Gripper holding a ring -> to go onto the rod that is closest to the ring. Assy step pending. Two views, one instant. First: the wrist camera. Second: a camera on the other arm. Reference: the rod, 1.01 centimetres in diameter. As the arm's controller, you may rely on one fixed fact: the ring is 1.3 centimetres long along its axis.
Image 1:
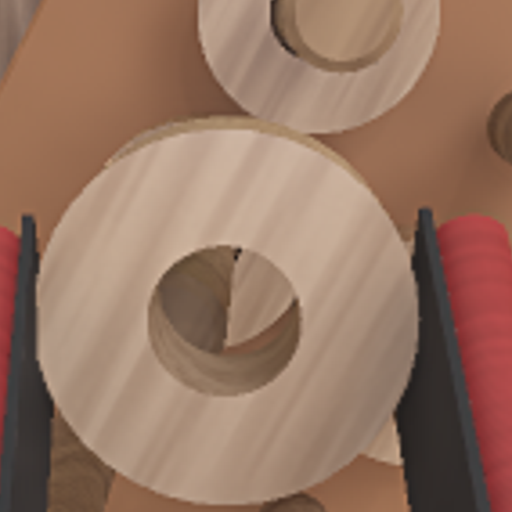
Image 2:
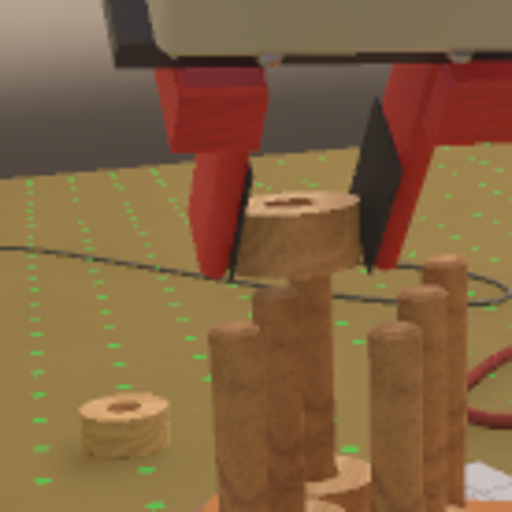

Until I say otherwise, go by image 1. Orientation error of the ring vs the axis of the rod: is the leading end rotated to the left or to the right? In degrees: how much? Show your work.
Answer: Leading end at (228, 288)
10 mm back along its center line: (225, 313)
If it were straight, that would be at (225, 313)
The difference has a component of 0.0 px to the left
At about 13.02 px/mm, that's 0.0 / 13.02 = 0.0 mm
Its tail end leans asin(0.0 / 10) = 0° that way
Final answer: 0°

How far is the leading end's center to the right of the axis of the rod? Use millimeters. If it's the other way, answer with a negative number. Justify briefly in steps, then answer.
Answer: Leading end at (228, 288), rod at (169, 331)
Gap along the axis ≈ 3.8 mm
Pushed straight on, it lands at (229, 280)
Its miss has a component of 59.6 px to the right
Scale that way ≈ 11.49 px/mm
Offset = 59.6 / 11.49 = 5.2 mm
Final answer: 5.2

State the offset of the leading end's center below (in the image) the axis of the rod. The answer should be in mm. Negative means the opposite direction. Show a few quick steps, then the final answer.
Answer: Leading end at (228, 288), rod at (169, 331)
Gap along the axis ≈ 3.8 mm
Pushed straight on, it lands at (229, 280)
Its miss has a component of 52.1 px toward the top of the picture
Scale that way ≈ 11.25 px/mm
Offset = 52.1 / 11.25 = 4.6 mm
Final answer: -4.6
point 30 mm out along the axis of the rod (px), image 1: (139, 432)
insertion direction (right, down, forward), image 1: [0.08, -0.19, 0.98]
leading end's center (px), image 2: (292, 264)
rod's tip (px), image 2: (274, 289)
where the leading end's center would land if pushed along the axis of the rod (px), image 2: (293, 282)

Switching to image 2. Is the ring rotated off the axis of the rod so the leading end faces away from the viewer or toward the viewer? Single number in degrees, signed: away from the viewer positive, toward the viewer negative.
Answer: 0
